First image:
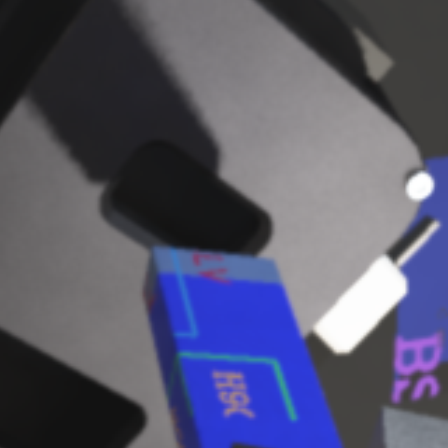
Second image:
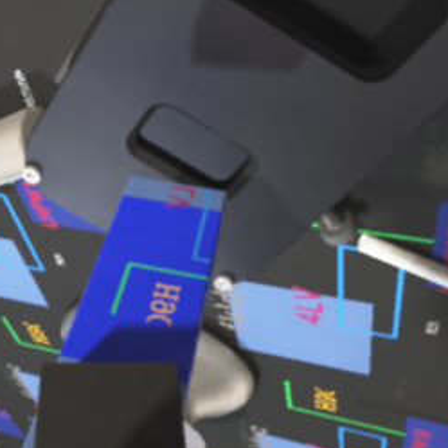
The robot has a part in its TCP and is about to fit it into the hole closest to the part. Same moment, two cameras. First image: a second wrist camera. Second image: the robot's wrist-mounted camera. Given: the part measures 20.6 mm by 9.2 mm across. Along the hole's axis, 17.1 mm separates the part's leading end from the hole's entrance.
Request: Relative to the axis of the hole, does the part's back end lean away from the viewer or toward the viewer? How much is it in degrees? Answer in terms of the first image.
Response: away, 3°

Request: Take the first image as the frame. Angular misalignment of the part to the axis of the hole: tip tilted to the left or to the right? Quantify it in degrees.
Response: 0°

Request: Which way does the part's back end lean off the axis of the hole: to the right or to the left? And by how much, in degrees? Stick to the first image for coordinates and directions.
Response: 0°

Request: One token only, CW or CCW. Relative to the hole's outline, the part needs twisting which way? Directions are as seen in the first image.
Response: CW

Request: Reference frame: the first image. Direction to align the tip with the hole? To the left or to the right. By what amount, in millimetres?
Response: left, 0.7 mm
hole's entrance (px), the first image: (188, 217)
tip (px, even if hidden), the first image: (208, 274)
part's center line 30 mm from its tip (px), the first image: (243, 394)
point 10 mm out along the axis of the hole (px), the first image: (196, 248)
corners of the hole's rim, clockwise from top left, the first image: (154, 144), (269, 227), (219, 284), (103, 208)
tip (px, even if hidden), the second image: (176, 199)
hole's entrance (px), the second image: (191, 155)
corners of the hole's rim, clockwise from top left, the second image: (160, 106), (255, 162), (220, 200), (129, 147)
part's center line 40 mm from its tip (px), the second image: (136, 335)
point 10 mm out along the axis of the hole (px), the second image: (185, 181)
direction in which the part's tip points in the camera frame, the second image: [0.25, -0.56, 0.79]
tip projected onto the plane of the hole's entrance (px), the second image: (187, 152)
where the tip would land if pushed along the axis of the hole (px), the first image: (193, 221)

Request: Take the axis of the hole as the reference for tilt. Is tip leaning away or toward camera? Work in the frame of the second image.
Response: away

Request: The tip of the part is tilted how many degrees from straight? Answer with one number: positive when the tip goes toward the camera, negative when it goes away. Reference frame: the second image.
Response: -3°

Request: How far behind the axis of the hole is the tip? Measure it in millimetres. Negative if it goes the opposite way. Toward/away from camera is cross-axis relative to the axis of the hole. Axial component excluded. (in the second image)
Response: -0.4

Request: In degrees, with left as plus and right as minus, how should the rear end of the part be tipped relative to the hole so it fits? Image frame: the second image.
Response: -2°

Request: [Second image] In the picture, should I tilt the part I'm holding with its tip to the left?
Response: Yes
